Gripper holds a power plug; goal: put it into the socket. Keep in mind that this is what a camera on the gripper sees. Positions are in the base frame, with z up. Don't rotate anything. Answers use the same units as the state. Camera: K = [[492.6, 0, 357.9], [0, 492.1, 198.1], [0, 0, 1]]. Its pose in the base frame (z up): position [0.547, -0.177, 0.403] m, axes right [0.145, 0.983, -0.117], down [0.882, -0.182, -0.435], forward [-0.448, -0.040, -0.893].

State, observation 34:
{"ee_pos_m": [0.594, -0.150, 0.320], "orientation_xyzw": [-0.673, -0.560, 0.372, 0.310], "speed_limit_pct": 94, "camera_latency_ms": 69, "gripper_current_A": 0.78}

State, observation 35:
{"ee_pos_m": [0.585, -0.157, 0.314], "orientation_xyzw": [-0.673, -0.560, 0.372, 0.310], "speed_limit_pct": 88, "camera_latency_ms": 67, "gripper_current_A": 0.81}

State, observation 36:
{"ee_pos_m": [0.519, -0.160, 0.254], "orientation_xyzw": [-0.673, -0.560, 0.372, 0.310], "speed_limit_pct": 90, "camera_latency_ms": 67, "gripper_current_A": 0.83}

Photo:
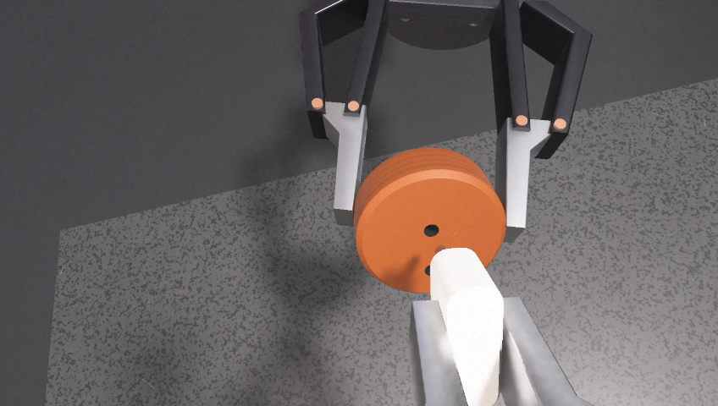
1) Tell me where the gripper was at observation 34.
[0.594, -0.150, 0.320]
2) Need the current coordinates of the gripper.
[0.519, -0.160, 0.254]
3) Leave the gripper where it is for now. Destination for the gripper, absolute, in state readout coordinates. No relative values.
[0.519, -0.160, 0.254]
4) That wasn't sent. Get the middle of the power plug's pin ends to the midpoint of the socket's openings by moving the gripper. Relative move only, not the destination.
[-0.013, 0.000, -0.011]
